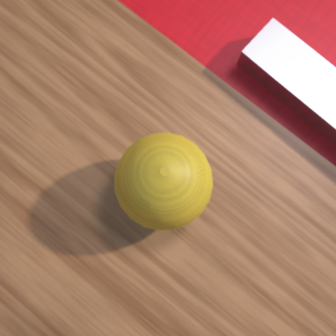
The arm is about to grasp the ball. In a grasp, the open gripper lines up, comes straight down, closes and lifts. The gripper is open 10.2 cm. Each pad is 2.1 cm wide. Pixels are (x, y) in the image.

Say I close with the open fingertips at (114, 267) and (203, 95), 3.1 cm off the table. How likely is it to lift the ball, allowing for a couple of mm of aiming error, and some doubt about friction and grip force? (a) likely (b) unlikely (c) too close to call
a
